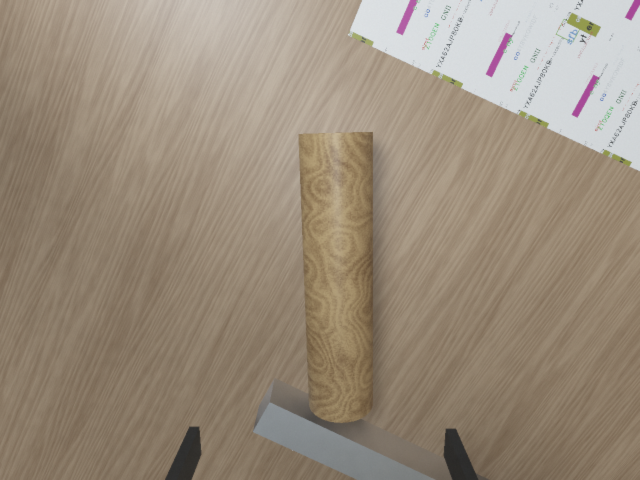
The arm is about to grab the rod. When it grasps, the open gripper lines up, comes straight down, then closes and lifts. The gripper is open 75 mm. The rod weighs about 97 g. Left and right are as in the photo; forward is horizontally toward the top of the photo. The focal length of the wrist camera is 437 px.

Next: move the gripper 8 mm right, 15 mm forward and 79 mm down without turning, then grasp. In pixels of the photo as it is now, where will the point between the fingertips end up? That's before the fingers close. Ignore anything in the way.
(340, 299)

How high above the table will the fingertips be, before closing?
45 mm

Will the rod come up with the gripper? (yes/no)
no
